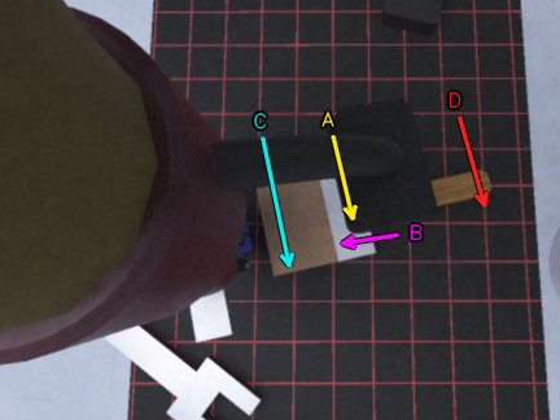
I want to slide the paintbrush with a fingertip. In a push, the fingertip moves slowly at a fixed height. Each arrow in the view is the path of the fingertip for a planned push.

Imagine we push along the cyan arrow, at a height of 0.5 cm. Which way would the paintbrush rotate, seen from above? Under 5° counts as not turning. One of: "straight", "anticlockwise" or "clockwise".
anticlockwise
